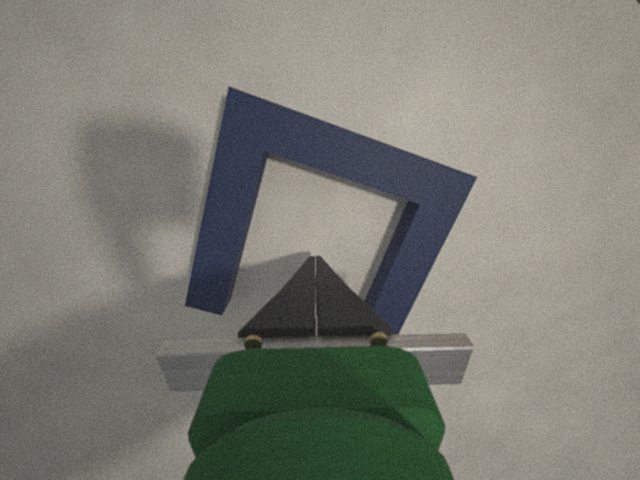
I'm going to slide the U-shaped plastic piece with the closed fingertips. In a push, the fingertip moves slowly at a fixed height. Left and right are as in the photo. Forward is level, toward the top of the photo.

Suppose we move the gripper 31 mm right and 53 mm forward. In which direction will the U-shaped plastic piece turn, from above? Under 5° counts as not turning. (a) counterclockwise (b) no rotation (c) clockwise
b

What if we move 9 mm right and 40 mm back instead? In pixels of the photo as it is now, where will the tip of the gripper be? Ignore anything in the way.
(331, 325)

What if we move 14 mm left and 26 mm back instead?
(289, 304)

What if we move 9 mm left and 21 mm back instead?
(298, 296)
